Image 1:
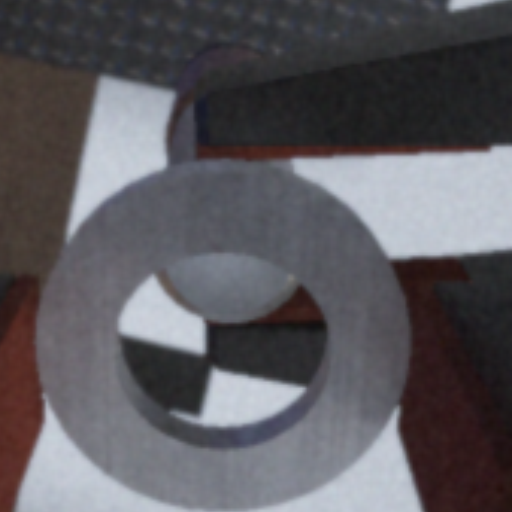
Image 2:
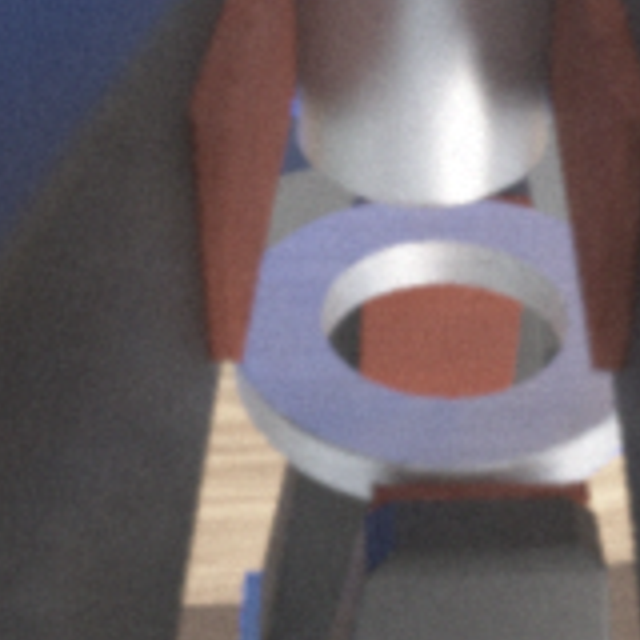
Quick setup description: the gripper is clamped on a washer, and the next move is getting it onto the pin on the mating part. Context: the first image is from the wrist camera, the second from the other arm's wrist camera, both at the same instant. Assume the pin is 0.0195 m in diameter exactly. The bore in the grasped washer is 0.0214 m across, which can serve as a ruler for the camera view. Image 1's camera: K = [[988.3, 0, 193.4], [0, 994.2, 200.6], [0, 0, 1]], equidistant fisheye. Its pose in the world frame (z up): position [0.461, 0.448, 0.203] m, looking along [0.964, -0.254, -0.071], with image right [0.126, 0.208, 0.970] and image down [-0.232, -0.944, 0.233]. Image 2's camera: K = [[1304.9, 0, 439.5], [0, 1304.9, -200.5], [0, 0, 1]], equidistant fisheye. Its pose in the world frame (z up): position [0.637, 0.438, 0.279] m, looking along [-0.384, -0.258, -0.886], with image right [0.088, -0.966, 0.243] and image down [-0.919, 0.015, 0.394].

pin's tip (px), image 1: [229, 254]
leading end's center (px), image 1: [223, 335]
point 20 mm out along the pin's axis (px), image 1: [228, 323]
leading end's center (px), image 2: [445, 315]
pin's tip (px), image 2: [421, 152]
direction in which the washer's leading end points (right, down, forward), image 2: [0.03, -0.95, -0.30]
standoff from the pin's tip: 18 mm
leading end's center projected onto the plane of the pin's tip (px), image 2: [451, 148]
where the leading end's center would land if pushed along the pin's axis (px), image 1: [224, 273]

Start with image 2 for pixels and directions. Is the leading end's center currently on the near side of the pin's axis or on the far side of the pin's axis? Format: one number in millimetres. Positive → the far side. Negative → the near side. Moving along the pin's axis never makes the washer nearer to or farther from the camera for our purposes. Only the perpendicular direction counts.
1

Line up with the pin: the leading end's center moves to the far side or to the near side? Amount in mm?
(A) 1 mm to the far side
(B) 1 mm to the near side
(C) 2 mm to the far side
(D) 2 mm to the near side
B

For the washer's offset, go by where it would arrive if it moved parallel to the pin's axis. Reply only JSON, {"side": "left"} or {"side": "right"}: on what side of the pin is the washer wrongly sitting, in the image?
{"side": "right"}

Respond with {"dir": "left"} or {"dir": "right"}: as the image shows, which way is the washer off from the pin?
{"dir": "right"}

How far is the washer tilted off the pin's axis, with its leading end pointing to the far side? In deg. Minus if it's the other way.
0.0

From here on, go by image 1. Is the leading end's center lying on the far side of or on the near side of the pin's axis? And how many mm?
far side, 2 mm
